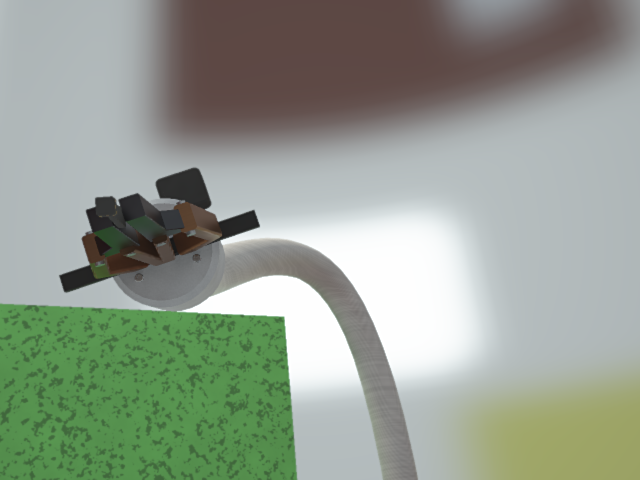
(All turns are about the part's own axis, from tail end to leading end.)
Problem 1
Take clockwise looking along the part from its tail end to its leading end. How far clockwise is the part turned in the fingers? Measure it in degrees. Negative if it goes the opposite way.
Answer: -14
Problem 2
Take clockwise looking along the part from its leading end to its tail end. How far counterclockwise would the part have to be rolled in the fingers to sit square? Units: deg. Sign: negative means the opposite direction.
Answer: 14
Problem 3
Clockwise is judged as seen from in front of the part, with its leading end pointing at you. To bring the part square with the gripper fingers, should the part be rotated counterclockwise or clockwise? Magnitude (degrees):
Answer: 14° counterclockwise
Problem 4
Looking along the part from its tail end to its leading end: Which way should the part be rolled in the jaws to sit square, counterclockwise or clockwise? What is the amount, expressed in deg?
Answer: 14° clockwise
